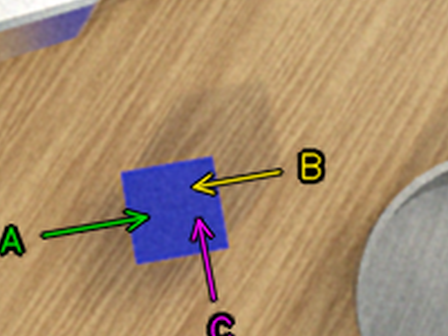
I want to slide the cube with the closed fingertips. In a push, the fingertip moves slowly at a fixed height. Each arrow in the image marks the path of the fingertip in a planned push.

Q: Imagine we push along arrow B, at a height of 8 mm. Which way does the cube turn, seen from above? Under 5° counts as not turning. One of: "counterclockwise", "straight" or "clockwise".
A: counterclockwise
